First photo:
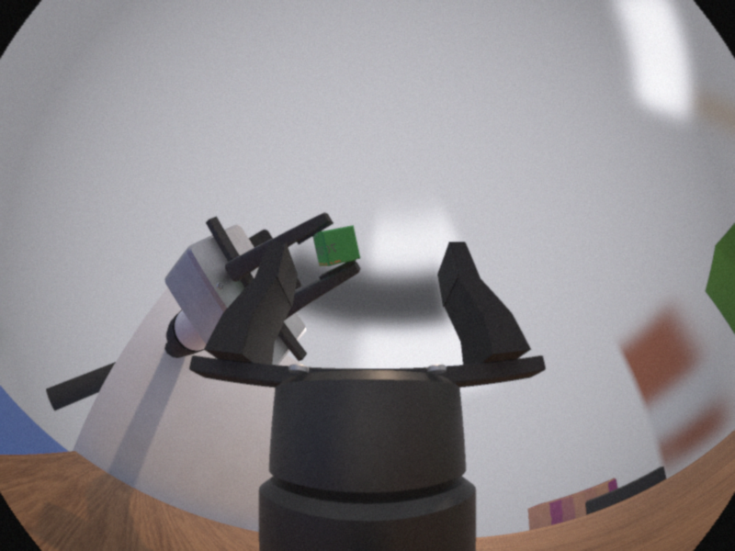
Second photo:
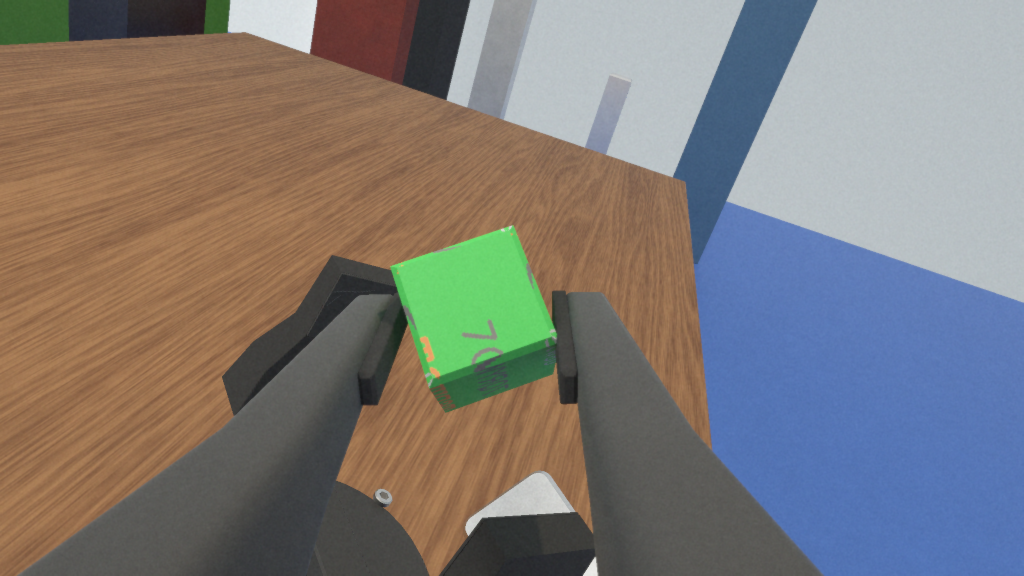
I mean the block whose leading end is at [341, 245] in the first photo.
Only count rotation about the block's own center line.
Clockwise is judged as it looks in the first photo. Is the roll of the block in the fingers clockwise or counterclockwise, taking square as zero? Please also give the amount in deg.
20° clockwise
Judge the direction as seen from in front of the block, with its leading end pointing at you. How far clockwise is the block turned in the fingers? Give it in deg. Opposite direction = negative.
20
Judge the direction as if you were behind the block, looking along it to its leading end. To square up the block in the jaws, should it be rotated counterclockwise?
No
